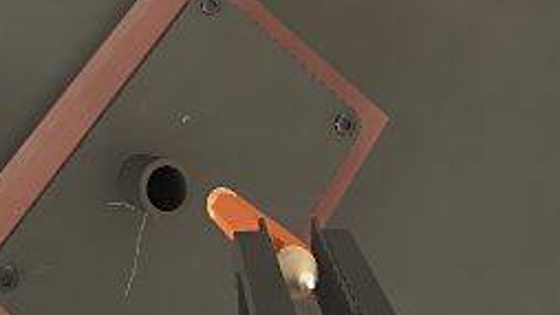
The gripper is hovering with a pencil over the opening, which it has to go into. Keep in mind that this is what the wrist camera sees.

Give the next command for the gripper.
Swing the pencil's rear end 3.4 deg up in the image and 10.6 deg away from the camera, pivoting on its leading end. Shift the pencil 1.4 cm toward the camera. Then slide it straight in.
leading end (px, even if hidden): x=222, y=204
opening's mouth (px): x=166, y=188
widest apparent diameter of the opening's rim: 46 px
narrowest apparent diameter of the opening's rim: 40 px
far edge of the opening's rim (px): x=186, y=194
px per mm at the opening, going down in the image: 4.4
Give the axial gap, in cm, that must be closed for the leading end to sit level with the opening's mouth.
Hard to tell when looking along the axis: about 0 to 2.4 cm. A side view would settle it.
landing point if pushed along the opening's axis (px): x=219, y=204
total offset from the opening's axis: 1.4 cm
